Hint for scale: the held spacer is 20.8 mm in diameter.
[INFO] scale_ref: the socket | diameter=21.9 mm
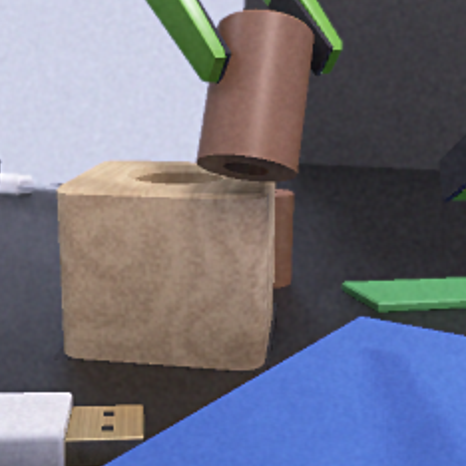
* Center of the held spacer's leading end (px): [246, 169]
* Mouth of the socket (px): [179, 173]
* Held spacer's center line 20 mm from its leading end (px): [258, 77]
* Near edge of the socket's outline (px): [177, 182]
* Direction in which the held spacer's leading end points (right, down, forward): [-0.15, 0.97, -0.20]
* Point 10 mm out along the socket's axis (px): [179, 132]
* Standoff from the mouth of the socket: 5.5 mm
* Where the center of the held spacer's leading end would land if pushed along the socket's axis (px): [245, 195]
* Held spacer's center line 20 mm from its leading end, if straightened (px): [247, 70]

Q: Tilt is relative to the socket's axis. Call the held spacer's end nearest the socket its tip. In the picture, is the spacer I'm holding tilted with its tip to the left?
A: Yes

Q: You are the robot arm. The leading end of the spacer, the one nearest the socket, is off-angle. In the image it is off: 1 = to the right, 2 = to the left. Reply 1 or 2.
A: 2

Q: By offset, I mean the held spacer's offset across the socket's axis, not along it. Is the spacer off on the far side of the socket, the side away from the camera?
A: No

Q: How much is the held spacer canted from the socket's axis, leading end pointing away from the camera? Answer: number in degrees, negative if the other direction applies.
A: -24

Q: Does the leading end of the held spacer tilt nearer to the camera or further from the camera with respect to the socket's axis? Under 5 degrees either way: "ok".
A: Nearer
